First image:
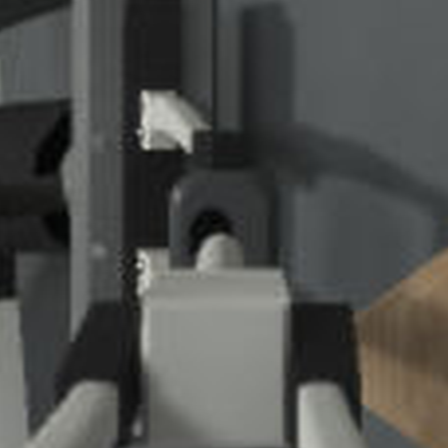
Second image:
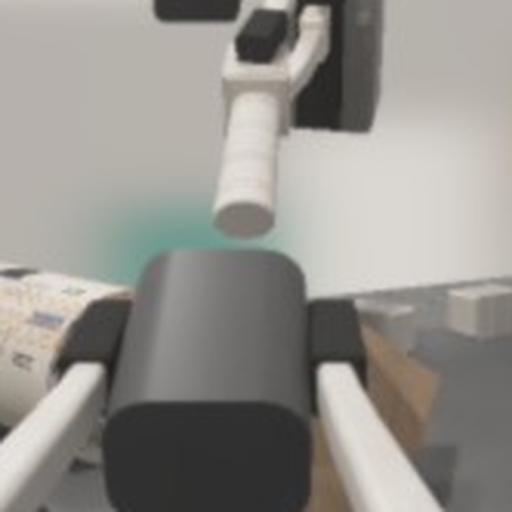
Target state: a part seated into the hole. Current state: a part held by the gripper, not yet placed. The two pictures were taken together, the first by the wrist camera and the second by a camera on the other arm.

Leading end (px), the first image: [221, 266]
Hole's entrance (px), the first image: [211, 239]
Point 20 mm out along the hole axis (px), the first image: [204, 249]
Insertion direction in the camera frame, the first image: [0.02, 0.01, 1.00]
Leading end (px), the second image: [243, 220]
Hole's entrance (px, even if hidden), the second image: [225, 287]
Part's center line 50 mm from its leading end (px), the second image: [253, 129]
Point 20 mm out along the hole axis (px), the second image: [230, 228]
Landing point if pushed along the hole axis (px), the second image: [237, 305]
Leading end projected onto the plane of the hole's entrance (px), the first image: [229, 249]
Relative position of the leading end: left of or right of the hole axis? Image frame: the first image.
Right
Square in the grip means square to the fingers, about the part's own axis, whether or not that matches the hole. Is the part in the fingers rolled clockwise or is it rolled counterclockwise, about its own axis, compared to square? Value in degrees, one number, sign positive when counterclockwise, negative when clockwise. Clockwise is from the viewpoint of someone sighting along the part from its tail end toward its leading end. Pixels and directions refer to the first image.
0
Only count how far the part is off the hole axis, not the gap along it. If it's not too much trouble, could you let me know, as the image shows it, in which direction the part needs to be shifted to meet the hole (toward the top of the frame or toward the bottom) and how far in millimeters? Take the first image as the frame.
Toward the top of the frame, 2 mm
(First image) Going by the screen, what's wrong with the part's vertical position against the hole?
It's low
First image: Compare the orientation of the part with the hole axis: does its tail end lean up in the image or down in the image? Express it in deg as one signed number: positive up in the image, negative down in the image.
-1
